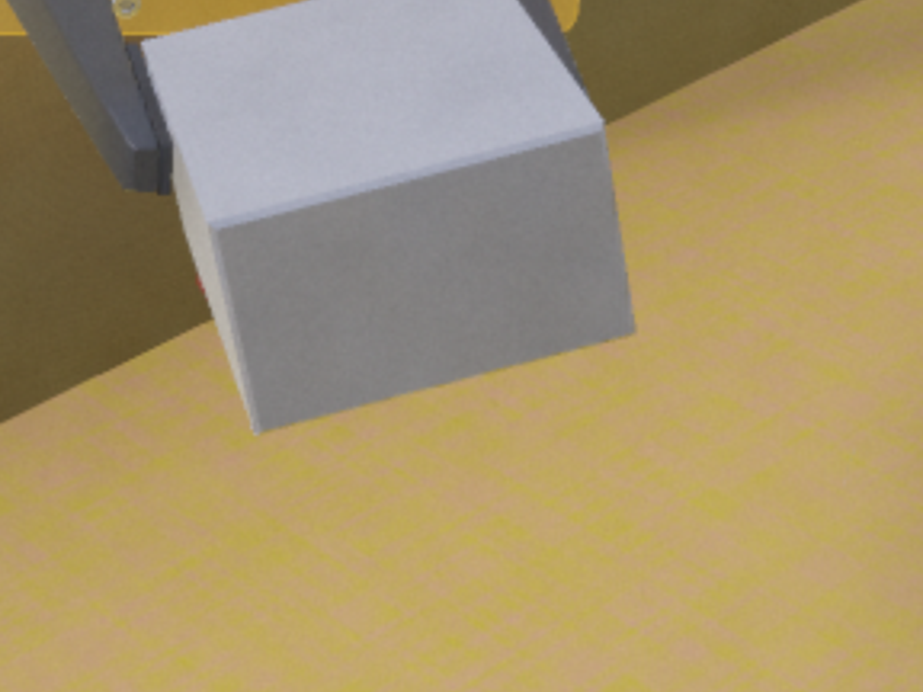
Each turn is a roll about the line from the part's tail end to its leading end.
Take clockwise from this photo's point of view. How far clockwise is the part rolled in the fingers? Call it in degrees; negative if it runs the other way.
-14.9
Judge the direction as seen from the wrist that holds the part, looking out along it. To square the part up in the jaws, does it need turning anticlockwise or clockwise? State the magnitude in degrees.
anticlockwise, 14.9°
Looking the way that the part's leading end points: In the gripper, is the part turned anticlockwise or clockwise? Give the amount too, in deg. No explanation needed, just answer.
clockwise, 14.9°
